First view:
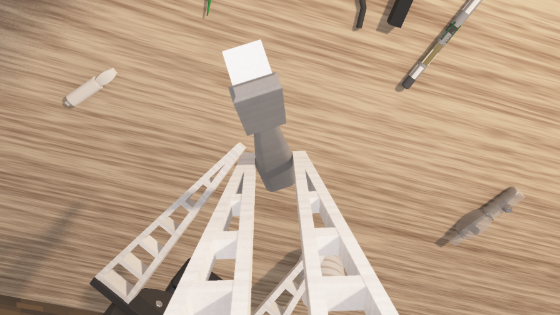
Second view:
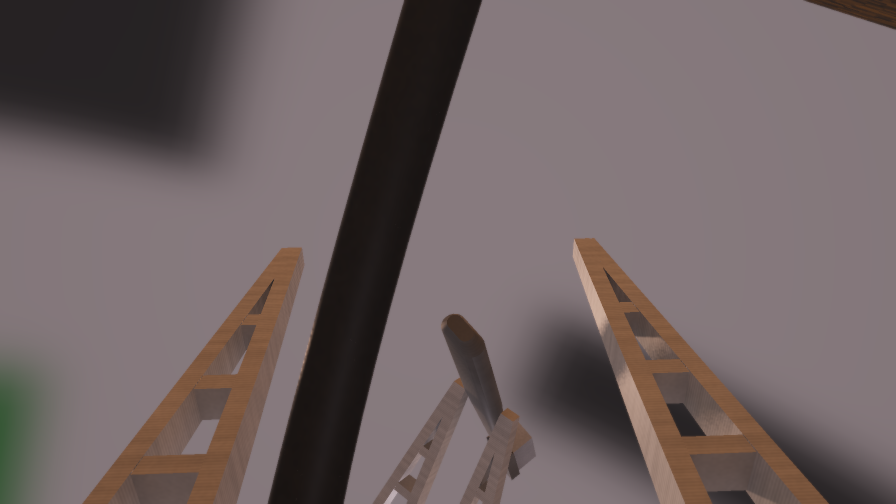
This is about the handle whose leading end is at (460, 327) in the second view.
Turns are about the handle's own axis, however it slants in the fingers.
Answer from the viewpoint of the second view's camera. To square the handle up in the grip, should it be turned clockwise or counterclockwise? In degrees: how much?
16 deg counterclockwise
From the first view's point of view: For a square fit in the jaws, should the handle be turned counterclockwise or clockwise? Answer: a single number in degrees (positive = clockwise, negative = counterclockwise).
16
